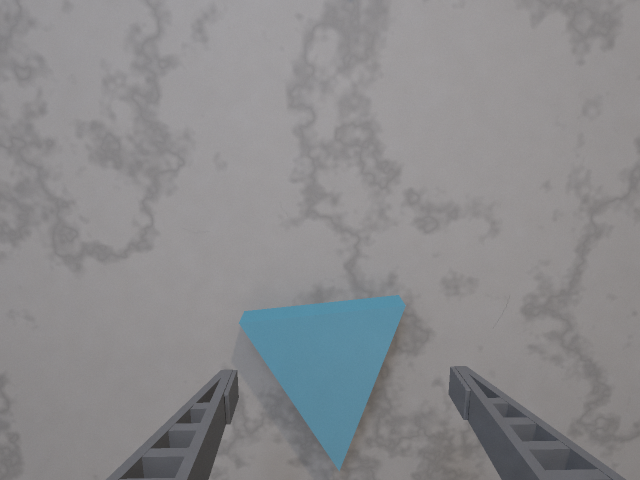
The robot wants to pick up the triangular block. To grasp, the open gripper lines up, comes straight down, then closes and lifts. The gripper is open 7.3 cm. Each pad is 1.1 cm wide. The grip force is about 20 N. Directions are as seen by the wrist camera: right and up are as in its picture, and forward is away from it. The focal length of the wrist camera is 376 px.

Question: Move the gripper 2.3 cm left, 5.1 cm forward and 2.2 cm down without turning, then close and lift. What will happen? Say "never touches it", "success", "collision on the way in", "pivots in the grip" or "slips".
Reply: collision on the way in

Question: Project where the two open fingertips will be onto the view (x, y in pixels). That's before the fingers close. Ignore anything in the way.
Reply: (212, 389) and (364, 387)
